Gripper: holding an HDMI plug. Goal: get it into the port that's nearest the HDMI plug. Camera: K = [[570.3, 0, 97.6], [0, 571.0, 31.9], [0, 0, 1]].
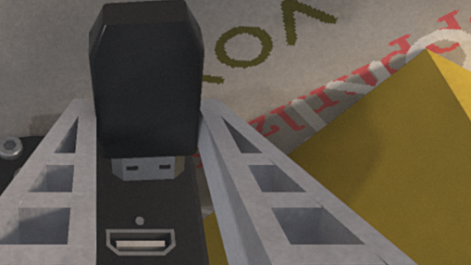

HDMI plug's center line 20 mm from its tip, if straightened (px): x=154, y=103
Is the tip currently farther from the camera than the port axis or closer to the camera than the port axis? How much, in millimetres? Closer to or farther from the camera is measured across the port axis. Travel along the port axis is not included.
0.0 mm
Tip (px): x=148, y=170
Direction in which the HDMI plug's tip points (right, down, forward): [0.07, 0.74, 0.67]
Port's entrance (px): x=140, y=242
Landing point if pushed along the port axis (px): x=140, y=242
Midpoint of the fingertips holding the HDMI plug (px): x=145, y=113
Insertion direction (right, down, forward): [0.00, 0.74, 0.67]
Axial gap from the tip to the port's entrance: 28.3 mm
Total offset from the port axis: 0.0 mm
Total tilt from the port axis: 4°
